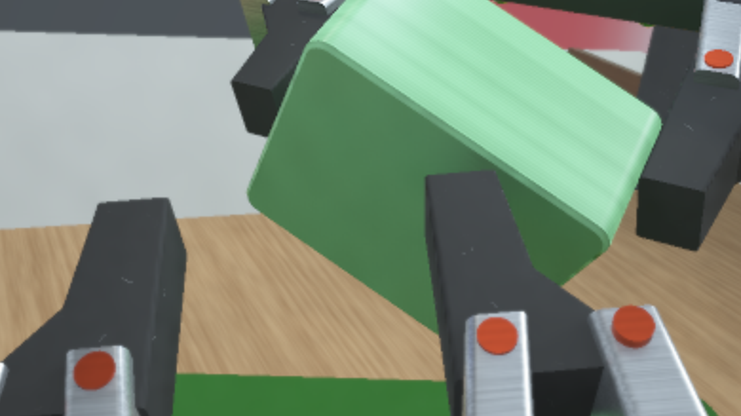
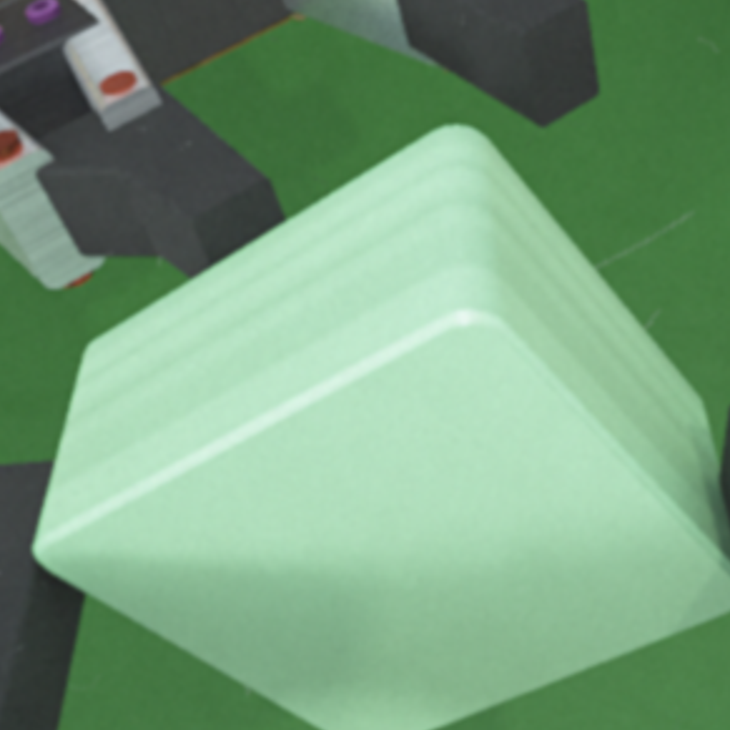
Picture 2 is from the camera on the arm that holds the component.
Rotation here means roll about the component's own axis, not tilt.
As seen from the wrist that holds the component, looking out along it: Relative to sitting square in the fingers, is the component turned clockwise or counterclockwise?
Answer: Counterclockwise
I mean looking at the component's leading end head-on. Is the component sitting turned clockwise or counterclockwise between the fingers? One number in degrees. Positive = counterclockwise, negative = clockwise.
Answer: -31.0
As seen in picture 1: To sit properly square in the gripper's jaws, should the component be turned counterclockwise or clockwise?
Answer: Counterclockwise
